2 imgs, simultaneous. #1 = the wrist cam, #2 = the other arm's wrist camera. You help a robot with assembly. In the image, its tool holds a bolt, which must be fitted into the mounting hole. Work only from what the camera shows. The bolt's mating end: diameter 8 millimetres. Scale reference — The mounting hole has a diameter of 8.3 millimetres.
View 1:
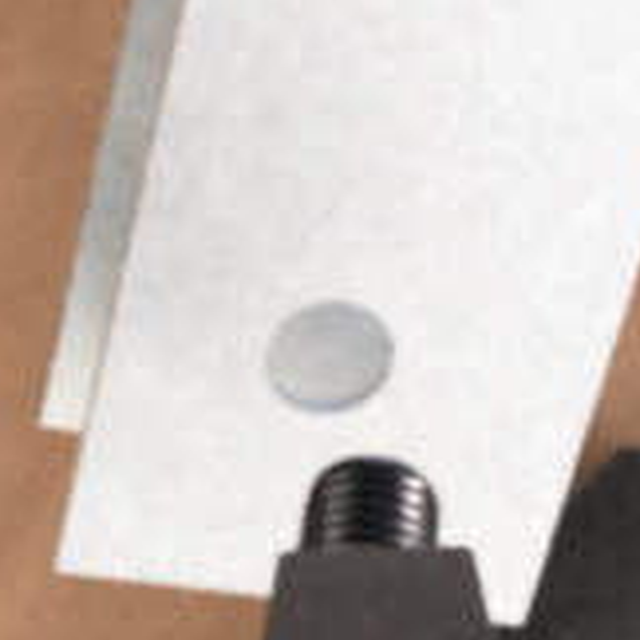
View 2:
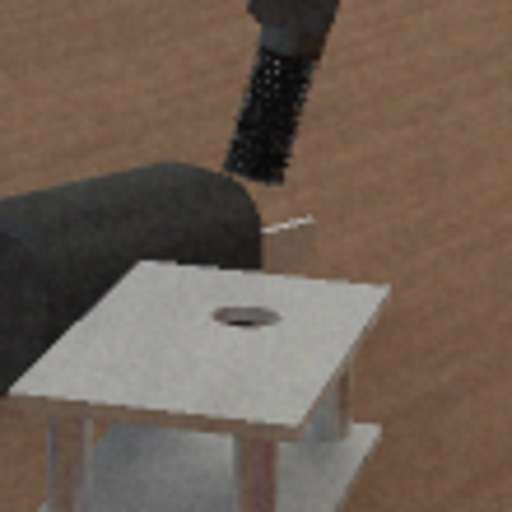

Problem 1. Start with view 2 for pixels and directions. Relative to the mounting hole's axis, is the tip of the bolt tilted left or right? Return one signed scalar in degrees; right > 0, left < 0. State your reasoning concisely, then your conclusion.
Tip at (252, 176)
10 mm back along its center line: (276, 93)
If it were straight, that would be at (255, 91)
The difference has a component of 20.5 px right
At about 8.75 px/mm, that's 20.5 / 8.75 = 2.3 mm
Its back end leans asin(2.3 / 10) = 13° that way, so its tip points left
Answer: -13
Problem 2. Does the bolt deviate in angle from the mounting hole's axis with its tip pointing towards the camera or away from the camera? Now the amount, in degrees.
6 degrees towards
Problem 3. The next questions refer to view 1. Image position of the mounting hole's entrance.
(329, 358)
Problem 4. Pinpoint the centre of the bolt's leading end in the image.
(373, 505)
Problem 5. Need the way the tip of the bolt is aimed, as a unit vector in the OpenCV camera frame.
[0.07, -0.58, 0.81]
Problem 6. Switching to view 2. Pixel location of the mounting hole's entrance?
(246, 316)
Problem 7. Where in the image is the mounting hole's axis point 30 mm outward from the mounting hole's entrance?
(257, 65)
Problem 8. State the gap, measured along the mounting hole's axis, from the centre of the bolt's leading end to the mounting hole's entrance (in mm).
16.9
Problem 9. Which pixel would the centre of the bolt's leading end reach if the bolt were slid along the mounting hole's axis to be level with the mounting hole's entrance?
(245, 316)
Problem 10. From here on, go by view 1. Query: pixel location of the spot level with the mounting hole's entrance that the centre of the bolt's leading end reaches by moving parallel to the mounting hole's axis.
(330, 357)
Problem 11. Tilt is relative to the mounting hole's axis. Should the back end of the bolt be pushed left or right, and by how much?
Right, 15°
